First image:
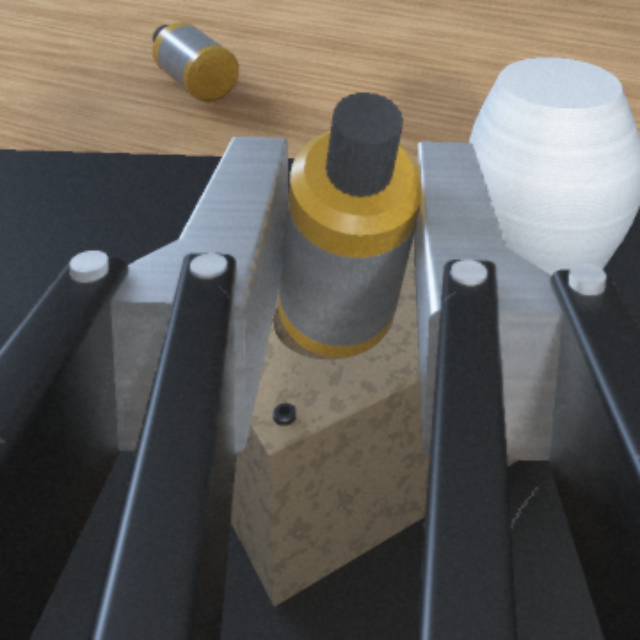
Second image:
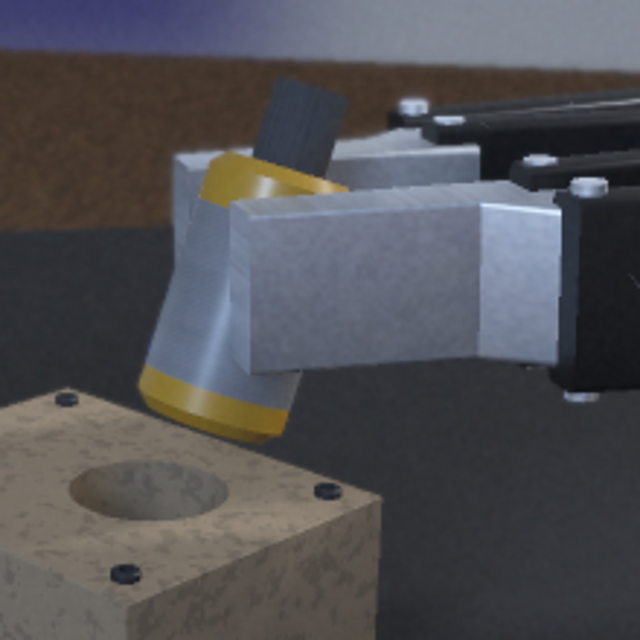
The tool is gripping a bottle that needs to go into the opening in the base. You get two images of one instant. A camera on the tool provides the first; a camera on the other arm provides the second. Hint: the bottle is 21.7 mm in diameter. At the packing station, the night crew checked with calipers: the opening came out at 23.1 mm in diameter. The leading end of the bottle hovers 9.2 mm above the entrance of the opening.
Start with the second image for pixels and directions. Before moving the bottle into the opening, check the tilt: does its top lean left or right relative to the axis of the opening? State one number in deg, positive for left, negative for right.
-16
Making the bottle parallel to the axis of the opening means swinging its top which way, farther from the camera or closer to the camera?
Closer
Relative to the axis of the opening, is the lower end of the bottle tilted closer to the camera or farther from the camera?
Closer
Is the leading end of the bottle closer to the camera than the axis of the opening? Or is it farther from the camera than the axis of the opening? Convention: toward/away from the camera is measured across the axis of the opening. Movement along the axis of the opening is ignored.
Farther
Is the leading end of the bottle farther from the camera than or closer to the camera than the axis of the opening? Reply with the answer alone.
Farther
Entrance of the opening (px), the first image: [331, 317]
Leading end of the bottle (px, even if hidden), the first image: [336, 306]
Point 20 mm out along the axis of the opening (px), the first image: [331, 228]
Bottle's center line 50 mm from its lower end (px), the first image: [368, 118]
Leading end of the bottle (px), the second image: [205, 422]
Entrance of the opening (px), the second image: [148, 489]
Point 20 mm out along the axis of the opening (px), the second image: [150, 357]
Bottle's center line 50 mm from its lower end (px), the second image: [312, 89]
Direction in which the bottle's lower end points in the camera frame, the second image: [-0.30, 0.95, 0.08]
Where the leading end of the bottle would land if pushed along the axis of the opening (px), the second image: [204, 482]
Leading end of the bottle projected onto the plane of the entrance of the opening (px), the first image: [336, 348]
